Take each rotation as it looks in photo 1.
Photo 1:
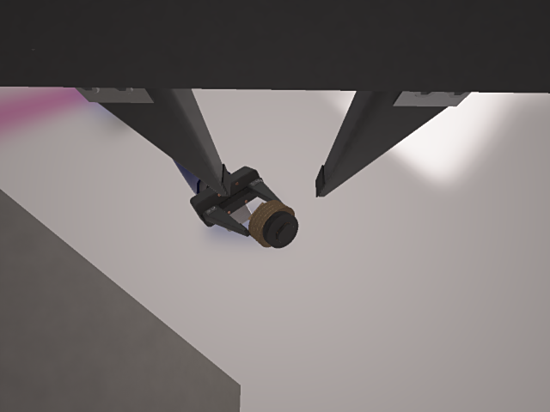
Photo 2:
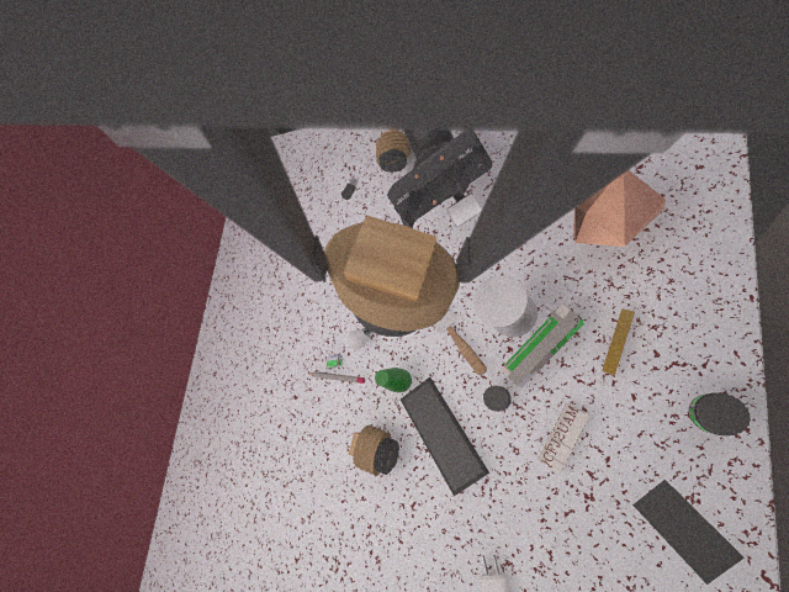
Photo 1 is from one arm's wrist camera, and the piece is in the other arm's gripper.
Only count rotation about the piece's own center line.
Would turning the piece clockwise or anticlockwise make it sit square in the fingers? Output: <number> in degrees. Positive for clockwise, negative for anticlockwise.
+18
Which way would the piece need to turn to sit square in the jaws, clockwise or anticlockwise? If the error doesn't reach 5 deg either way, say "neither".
Clockwise
